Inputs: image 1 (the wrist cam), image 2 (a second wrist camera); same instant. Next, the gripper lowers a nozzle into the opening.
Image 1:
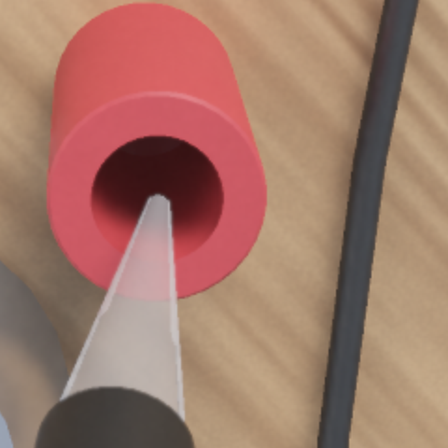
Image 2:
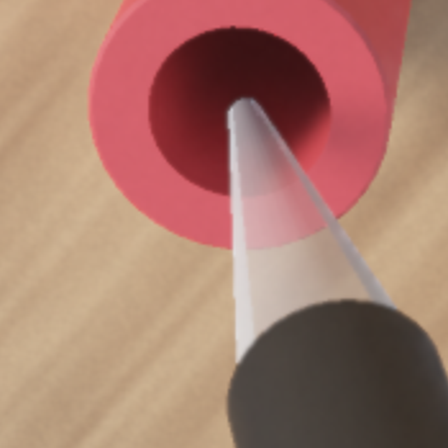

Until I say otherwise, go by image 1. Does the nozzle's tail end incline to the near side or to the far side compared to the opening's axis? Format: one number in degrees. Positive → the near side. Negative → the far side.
-12
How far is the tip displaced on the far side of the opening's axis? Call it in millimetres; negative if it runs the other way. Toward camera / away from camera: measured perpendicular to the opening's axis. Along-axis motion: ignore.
0
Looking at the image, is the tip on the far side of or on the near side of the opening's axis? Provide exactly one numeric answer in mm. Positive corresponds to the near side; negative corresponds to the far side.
0
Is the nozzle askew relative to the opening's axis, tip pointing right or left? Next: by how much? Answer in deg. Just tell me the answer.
right, 8 deg
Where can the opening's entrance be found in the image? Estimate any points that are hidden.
[157, 199]
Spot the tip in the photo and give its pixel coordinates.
[158, 205]
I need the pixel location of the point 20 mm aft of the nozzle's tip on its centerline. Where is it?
[139, 311]
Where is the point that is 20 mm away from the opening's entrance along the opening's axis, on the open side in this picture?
[164, 263]
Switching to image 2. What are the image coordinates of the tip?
[245, 113]
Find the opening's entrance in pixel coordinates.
[239, 112]
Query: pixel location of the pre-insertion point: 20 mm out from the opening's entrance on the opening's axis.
[207, 214]
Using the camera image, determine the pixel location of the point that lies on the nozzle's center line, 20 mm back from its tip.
[285, 235]
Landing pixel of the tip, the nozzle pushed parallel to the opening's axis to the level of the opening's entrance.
[245, 111]
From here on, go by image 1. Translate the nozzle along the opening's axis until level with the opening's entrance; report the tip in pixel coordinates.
[158, 203]
